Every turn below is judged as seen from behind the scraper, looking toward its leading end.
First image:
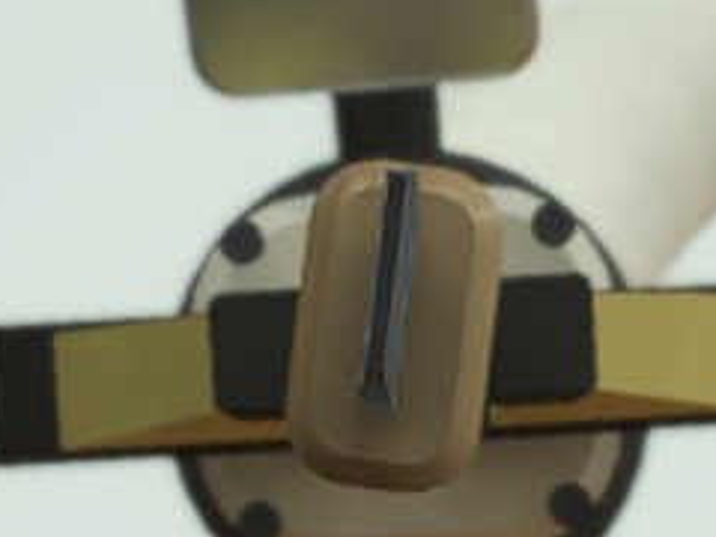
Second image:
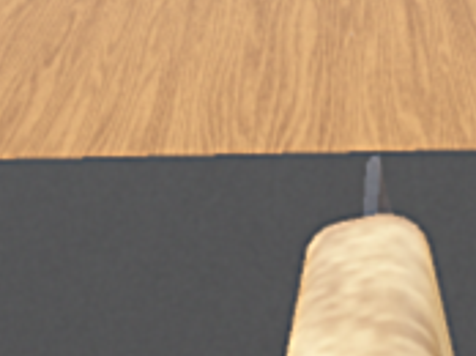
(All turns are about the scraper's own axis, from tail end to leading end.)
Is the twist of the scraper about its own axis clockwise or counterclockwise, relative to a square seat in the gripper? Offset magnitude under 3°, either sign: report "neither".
Counterclockwise
